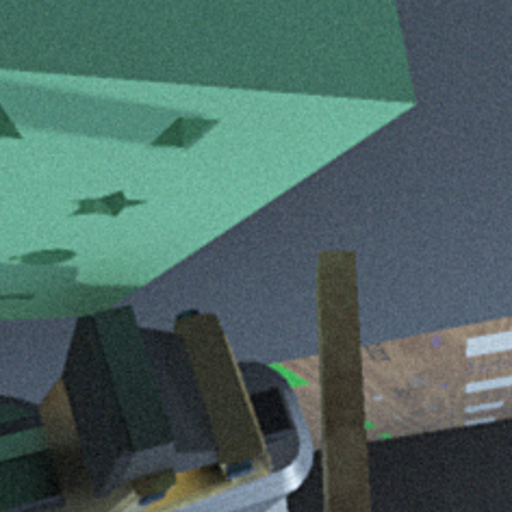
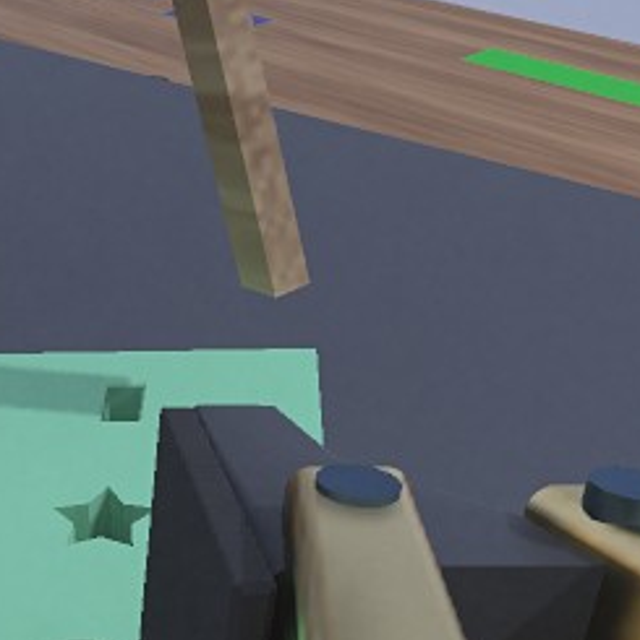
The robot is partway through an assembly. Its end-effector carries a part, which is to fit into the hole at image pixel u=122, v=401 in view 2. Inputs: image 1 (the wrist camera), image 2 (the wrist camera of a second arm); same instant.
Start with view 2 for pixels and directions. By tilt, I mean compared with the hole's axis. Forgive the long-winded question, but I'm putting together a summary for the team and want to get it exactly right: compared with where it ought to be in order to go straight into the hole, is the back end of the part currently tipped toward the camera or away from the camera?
Away
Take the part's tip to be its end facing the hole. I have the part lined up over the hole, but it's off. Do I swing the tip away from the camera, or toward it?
Away from the camera.
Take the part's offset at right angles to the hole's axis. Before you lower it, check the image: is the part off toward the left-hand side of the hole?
No
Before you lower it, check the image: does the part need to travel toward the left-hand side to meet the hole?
Yes
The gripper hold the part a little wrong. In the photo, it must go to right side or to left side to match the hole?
Left side
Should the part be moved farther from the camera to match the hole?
Yes
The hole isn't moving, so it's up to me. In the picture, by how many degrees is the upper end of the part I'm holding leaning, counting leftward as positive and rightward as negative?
13°
